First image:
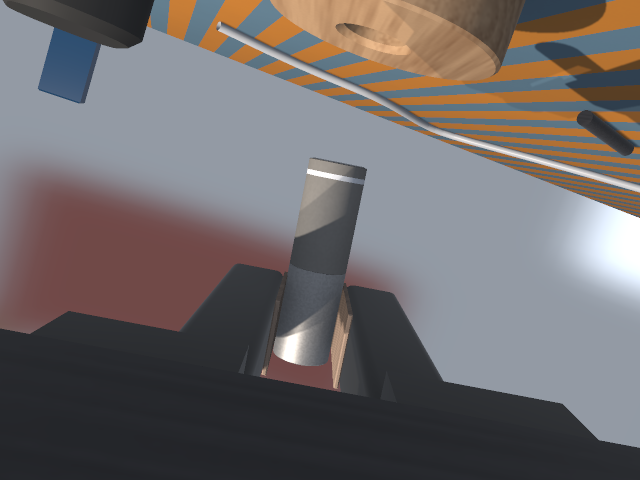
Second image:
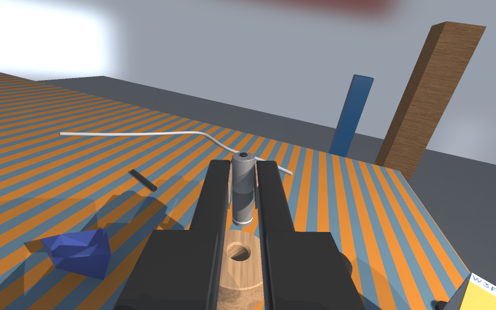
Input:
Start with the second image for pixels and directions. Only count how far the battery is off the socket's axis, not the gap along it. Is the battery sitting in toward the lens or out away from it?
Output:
in

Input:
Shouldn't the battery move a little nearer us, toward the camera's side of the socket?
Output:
No

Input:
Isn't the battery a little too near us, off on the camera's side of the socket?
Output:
Yes

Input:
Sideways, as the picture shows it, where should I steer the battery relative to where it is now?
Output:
Further right

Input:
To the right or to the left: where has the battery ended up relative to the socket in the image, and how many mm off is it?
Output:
To the left, 1.5 mm

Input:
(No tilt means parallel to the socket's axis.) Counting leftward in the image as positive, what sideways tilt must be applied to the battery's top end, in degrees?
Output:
-7.8°

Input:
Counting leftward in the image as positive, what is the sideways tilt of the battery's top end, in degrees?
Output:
7.8°
